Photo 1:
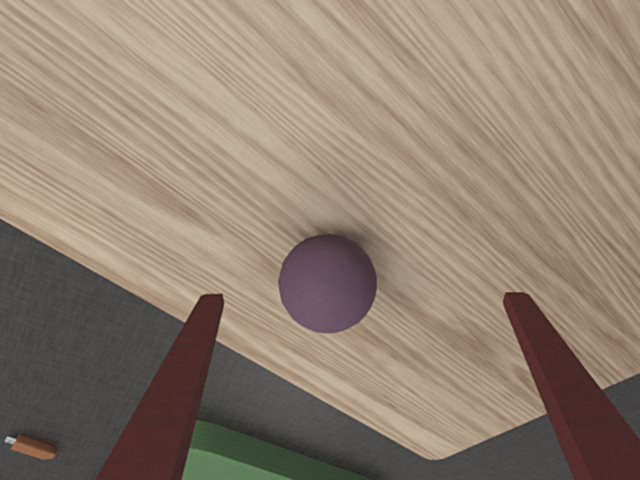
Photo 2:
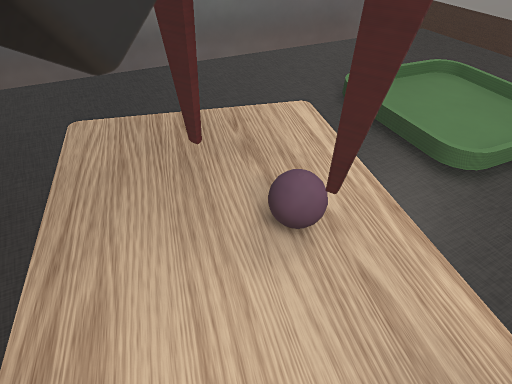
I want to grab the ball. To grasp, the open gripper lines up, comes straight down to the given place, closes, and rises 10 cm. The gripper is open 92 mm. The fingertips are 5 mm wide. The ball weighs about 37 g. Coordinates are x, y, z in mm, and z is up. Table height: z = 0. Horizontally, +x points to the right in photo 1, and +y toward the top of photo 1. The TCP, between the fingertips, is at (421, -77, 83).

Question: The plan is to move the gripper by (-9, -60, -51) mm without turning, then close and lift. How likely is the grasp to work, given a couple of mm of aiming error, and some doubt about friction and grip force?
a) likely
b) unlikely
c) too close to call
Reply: c

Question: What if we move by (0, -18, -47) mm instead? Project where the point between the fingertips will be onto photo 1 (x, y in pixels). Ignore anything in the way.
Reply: (353, 250)

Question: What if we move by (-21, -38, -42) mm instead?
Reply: (307, 291)

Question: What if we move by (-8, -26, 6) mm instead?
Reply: (337, 360)
